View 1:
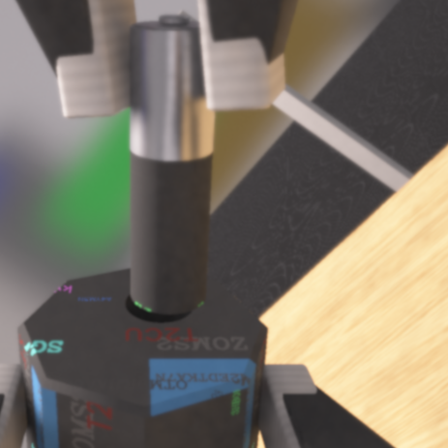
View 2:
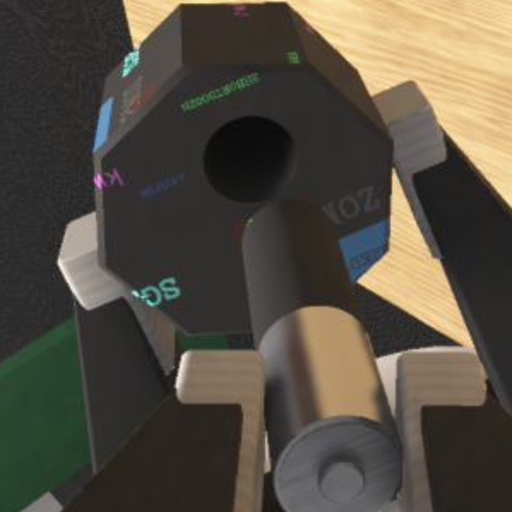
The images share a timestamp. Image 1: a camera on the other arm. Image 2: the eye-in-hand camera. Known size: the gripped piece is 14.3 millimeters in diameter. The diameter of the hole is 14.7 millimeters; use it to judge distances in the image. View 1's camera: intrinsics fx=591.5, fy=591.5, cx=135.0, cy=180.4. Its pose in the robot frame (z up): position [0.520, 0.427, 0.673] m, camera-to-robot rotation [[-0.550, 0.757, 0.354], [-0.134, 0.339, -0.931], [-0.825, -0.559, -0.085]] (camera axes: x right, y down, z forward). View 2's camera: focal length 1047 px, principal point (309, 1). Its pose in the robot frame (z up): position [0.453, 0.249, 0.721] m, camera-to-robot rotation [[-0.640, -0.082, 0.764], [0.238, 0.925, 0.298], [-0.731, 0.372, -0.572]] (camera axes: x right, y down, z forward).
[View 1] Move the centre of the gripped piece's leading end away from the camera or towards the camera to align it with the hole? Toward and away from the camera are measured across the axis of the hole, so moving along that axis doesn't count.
away

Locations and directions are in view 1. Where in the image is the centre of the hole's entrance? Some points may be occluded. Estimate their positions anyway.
(159, 303)

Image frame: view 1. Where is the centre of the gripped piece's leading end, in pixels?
(168, 295)

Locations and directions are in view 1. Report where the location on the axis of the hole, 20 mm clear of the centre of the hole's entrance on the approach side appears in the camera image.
(161, 216)

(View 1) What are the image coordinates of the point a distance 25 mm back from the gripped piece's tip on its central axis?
(170, 170)

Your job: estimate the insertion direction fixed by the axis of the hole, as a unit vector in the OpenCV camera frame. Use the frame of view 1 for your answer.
[0.00, 0.94, 0.34]

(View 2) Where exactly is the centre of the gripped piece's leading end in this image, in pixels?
(289, 241)

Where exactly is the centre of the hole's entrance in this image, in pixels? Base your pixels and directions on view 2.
(250, 159)

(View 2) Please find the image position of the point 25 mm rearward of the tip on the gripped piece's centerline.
(310, 337)

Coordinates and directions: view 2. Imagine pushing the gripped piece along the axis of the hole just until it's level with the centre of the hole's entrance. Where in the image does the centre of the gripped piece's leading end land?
(283, 214)

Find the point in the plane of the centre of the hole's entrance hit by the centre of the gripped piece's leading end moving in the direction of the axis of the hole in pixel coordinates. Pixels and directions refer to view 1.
(167, 333)
